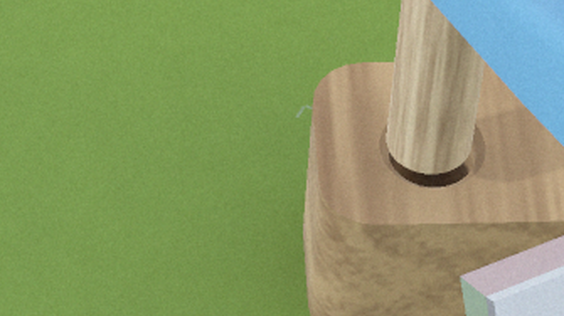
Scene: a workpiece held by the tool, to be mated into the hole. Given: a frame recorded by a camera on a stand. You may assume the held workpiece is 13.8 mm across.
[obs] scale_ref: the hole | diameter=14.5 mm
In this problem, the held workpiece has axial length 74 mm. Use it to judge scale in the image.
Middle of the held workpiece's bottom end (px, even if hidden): (428, 144)
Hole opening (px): (432, 146)
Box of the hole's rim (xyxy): [388, 113, 476, 181]
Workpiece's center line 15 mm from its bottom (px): (436, 83)
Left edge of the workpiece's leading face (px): (392, 139)
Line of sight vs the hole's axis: 39°
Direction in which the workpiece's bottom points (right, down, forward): [-0.03, 0.55, 0.83]
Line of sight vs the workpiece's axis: 40°
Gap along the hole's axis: 6 mm
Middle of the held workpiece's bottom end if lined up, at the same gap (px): (436, 123)
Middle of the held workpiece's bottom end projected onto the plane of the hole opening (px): (425, 168)

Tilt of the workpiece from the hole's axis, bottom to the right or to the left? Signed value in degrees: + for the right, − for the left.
0

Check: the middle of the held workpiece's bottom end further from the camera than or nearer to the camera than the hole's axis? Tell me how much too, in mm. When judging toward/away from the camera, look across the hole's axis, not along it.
Nearer, 5 mm

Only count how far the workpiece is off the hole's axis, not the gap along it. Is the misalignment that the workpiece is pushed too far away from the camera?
No
